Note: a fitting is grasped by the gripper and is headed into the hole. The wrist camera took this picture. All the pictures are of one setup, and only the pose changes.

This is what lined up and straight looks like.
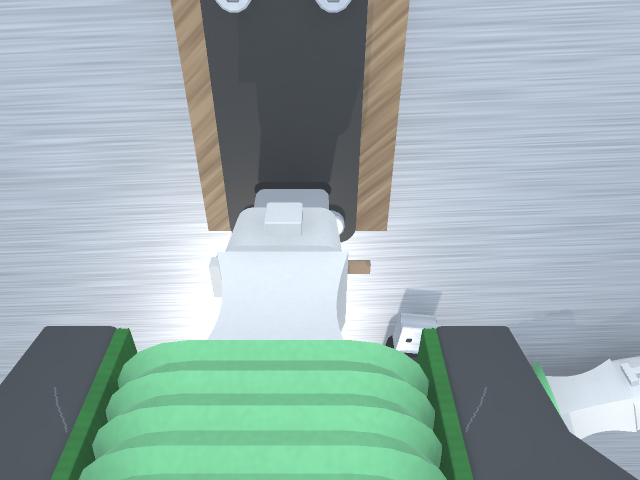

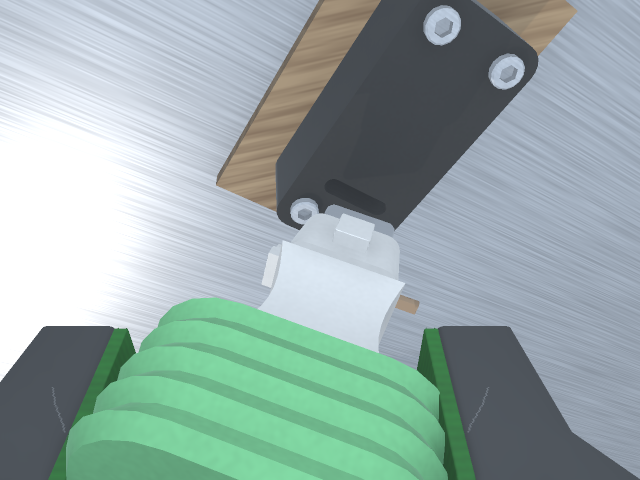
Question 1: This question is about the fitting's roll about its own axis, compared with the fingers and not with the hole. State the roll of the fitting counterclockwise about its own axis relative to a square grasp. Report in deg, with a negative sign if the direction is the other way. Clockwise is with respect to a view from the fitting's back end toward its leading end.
-14.2
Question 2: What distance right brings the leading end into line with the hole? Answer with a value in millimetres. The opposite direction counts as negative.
+0.1
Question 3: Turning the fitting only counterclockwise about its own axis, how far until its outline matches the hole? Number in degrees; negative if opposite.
-19.0
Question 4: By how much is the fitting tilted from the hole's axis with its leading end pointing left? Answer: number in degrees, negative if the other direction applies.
-15.4
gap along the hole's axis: 7.4 mm

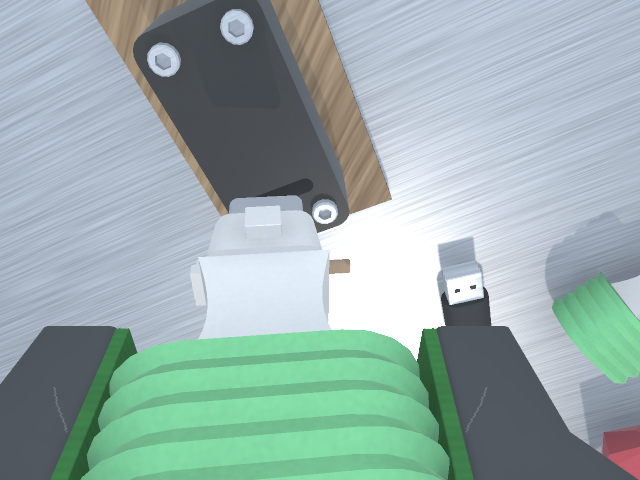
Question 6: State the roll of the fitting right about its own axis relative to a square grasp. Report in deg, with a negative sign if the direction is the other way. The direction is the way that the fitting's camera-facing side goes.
-0.1
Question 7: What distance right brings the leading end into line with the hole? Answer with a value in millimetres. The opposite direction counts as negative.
+3.2
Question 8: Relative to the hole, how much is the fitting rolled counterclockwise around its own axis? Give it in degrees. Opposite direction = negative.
-21.9
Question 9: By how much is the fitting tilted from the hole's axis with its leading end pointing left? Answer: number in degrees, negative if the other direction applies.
+3.0
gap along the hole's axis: 14.3 mm

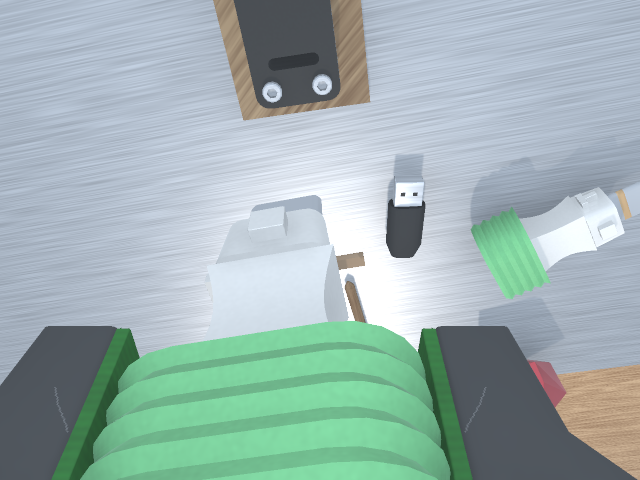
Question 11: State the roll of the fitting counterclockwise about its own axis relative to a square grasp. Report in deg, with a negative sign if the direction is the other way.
+10.8
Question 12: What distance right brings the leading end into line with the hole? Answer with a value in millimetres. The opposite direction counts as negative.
-1.9
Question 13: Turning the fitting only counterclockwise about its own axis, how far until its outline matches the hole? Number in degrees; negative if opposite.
-2.3
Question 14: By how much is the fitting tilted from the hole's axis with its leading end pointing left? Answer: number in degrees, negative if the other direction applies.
+0.7
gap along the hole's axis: 67.4 mm

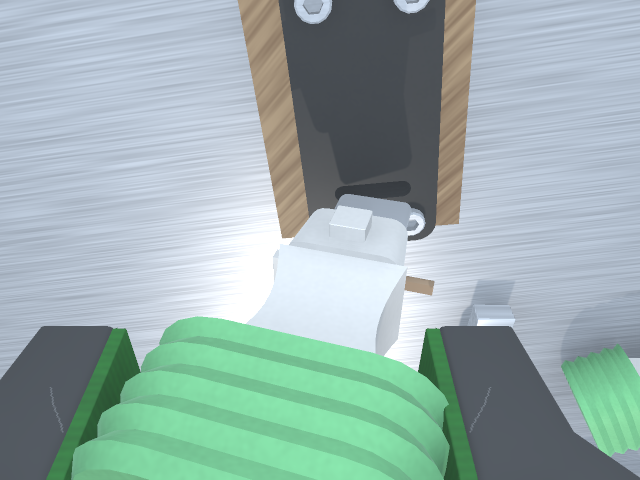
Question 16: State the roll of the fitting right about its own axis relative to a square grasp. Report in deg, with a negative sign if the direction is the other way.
+0.2
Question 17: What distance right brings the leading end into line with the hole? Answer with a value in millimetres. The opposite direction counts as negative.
-0.2
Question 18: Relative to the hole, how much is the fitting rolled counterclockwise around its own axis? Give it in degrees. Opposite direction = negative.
-5.9
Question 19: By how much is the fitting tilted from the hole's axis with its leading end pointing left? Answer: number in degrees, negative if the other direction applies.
-16.0
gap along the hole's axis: 4.3 mm
